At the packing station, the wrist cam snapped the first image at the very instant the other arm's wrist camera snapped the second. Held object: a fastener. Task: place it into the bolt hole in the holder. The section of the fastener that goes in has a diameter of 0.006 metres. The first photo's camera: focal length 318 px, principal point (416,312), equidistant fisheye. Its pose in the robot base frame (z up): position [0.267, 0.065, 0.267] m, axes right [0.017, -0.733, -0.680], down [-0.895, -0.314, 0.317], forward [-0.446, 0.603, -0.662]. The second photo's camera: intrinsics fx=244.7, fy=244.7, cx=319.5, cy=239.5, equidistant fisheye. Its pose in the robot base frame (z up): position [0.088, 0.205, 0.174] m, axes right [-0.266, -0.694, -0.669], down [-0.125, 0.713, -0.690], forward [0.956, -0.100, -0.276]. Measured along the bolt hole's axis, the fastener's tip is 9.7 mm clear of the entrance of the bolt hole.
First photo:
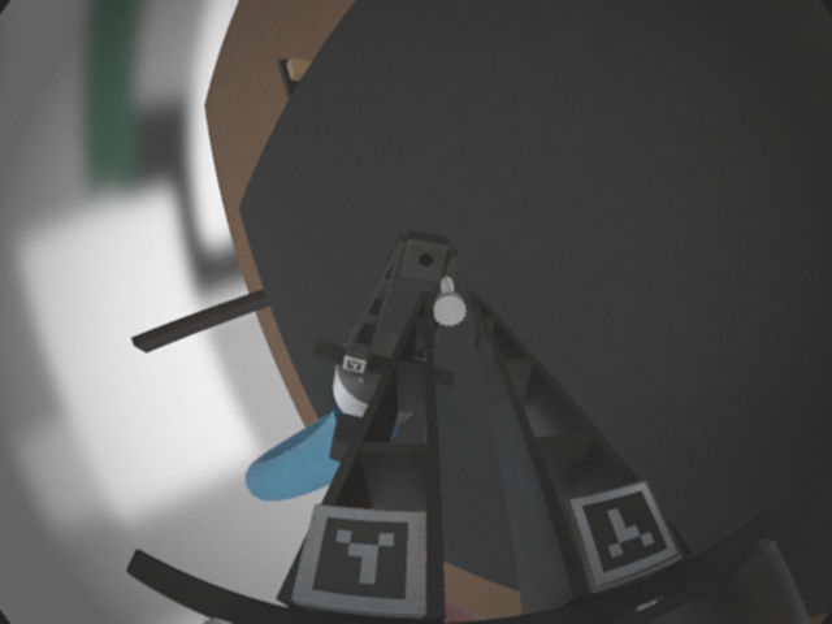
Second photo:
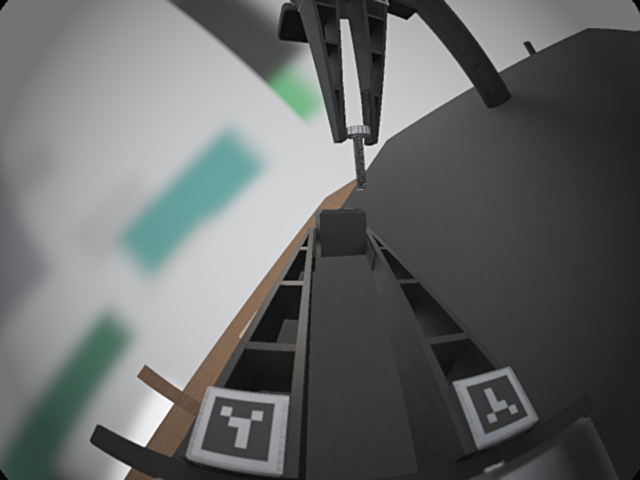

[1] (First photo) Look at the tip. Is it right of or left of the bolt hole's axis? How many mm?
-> 9.6 mm right
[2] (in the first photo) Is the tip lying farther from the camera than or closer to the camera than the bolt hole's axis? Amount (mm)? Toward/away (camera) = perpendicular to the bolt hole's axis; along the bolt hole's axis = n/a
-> 10.3 mm farther
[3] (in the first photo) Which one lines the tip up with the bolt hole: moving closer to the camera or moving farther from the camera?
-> Closer
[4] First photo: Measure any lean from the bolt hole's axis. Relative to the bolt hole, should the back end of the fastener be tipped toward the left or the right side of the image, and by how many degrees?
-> Toward the right side, 2 degrees
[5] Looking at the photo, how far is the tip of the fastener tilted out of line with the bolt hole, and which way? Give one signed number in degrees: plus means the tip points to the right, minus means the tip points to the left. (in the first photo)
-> 2°
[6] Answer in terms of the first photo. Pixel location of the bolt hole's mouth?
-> (425,260)
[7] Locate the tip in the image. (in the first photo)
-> (446,281)
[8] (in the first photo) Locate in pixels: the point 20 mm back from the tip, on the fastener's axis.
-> (448,297)
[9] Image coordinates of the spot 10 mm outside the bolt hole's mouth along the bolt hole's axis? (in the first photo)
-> (426,265)
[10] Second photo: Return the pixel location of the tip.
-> (361,190)
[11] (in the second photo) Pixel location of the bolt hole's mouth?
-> (337,208)
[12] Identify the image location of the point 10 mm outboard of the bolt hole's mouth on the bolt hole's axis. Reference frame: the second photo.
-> (337,190)
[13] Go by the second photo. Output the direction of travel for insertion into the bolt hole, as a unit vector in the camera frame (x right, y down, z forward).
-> [0.04, 0.99, 0.14]
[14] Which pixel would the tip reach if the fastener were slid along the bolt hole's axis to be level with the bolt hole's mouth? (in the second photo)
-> (362,208)
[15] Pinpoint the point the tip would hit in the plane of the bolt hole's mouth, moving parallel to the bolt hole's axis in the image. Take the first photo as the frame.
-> (445,275)
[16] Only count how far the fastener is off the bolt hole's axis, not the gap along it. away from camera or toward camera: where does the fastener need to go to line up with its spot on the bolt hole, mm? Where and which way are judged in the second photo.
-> away from camera, 3.7 mm
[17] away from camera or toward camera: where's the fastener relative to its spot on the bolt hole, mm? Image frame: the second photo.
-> toward camera, 3.7 mm
